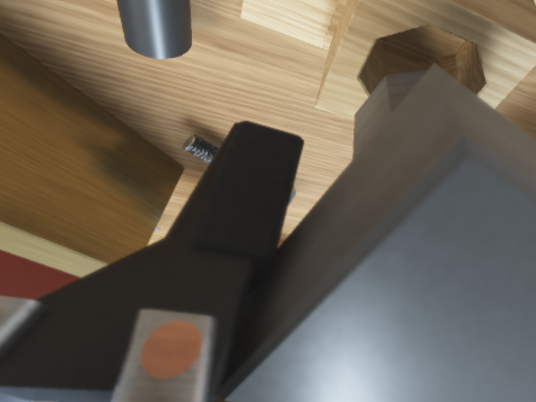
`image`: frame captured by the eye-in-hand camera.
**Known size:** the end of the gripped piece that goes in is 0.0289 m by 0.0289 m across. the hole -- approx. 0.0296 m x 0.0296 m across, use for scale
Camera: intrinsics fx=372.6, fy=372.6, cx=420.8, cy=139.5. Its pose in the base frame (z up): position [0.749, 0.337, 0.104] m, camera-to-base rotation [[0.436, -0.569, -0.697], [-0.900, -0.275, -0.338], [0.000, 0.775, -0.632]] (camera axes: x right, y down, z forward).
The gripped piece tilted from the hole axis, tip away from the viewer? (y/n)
Yes
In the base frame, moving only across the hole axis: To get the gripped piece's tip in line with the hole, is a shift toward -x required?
No
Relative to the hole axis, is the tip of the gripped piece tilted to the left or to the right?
Left
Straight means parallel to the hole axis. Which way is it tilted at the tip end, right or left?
left
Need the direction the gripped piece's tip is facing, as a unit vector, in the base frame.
[-0.33, -0.02, -0.94]
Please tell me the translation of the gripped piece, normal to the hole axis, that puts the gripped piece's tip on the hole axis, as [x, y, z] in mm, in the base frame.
[5.1, 1.3, 0.0]
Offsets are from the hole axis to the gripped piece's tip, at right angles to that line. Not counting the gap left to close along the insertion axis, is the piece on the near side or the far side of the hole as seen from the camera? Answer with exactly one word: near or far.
far
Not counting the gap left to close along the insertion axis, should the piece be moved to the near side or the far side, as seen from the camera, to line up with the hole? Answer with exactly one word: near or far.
near
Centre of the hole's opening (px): (423, 81)
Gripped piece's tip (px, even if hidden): (418, 125)
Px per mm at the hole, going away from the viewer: 3.0
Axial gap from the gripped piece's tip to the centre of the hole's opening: 10 mm
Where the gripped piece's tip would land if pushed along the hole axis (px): (419, 96)
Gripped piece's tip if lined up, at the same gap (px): (423, 110)
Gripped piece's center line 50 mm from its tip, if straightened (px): (417, 363)
